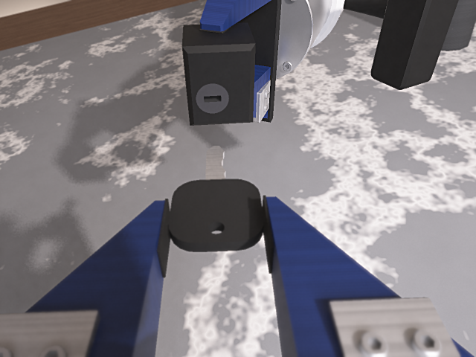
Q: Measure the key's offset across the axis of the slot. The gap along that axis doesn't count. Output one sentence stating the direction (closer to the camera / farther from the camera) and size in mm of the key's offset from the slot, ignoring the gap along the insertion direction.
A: The key is 4.8 mm farther from the camera.
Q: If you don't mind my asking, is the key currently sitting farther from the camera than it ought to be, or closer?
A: farther
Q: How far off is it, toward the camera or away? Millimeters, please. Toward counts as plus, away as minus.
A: -4.8 mm
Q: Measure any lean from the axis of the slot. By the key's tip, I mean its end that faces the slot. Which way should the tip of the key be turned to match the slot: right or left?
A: Left
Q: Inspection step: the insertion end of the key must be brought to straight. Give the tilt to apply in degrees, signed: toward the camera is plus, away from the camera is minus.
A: 2.1°
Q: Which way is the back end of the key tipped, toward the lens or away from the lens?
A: Toward the lens
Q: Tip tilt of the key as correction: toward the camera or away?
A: As correction, the tip should be tilted 2.1° toward the camera.
